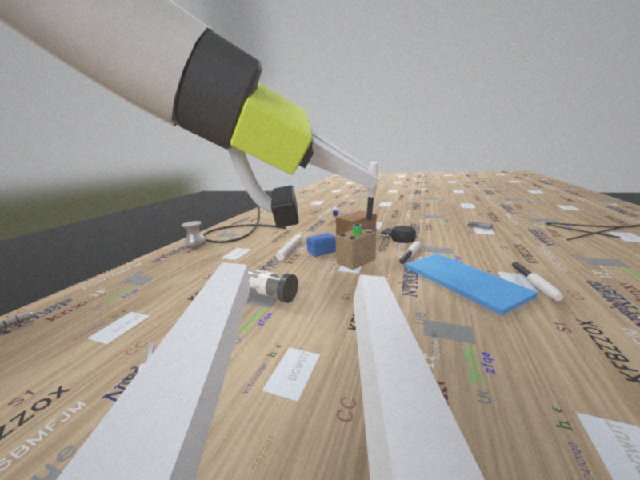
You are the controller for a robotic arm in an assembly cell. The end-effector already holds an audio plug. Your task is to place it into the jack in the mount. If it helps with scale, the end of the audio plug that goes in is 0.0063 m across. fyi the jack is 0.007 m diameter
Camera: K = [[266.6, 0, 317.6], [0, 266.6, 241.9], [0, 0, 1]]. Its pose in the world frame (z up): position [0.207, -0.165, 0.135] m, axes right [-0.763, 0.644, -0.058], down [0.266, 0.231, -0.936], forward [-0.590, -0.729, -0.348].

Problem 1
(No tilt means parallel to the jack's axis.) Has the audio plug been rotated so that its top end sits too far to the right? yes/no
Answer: yes
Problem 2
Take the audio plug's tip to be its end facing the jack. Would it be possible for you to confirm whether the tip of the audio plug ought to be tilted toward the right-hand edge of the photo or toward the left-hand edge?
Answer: It ought to be tilted toward the right-hand edge.
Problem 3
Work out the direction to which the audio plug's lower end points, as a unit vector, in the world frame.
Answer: [-0.18, -0.23, -0.96]
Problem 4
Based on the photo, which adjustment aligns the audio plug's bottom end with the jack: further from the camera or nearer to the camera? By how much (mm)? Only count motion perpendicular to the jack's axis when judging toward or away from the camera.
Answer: Can't tell exactly from this view: somewhere between 8.0 mm nearer and 8.0 mm further. A closer look or another angle would help.
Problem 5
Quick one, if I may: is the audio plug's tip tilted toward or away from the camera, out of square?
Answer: Away
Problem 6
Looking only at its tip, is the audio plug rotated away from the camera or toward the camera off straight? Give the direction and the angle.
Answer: Away from the camera, 16.6°
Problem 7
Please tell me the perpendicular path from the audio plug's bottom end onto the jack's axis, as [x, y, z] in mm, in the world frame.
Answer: [6.7, -11.4, 0.0]
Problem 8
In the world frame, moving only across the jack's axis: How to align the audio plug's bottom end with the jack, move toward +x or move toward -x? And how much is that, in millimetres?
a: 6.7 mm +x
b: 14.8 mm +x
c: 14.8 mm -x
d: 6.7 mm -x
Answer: a
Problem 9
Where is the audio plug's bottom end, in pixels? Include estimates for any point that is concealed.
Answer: (369, 219)
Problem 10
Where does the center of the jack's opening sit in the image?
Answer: (357, 225)
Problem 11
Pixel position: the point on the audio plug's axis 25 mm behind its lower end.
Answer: (370, 199)
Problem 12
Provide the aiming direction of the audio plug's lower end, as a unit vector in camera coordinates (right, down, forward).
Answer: [0.04, 0.79, 0.61]
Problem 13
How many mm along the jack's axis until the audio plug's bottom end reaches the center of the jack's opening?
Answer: 7.2 mm
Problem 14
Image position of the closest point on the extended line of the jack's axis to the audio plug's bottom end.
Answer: (357, 218)
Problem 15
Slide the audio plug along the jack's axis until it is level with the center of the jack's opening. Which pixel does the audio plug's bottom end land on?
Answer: (368, 225)
